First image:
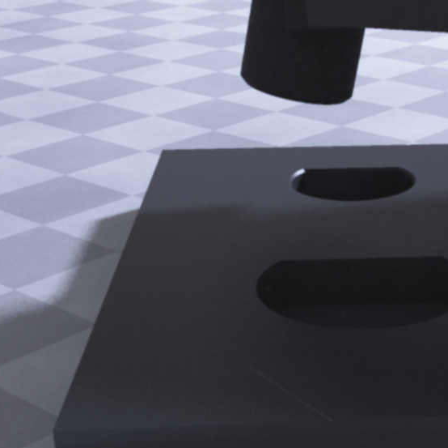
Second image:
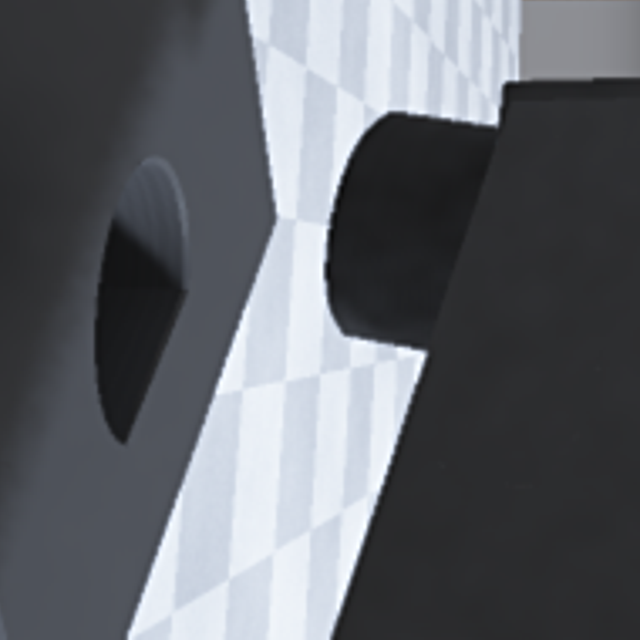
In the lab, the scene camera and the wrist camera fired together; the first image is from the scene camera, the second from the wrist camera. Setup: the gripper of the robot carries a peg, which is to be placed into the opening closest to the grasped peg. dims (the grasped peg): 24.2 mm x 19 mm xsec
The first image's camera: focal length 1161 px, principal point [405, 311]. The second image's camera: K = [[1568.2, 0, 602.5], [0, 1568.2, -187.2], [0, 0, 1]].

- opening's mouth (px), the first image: [352, 180]
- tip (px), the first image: [295, 89]
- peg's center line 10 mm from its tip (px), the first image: [304, 43]
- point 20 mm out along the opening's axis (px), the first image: [350, 90]
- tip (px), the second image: [365, 221]
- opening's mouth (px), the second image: [146, 297]
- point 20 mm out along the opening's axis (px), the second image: [340, 299]
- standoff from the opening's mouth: 20.4 mm
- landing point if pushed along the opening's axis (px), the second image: [179, 219]
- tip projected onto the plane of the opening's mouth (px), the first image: [299, 181]

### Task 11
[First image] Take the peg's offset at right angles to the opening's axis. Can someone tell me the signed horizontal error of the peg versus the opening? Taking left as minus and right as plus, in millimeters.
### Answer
-11.7 mm

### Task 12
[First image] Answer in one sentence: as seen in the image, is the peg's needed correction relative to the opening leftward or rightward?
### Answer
Its needed correction is rightward.

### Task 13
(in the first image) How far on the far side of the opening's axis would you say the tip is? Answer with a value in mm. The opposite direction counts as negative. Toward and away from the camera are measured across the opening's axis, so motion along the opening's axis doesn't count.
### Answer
-0.4

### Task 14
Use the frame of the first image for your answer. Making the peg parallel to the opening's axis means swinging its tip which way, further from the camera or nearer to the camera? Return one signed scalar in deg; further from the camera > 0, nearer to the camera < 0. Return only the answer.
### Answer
1

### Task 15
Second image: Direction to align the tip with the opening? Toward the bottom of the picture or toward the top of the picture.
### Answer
down

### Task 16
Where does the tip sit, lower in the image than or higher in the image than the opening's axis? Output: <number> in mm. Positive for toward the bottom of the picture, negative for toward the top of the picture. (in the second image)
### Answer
-7.9
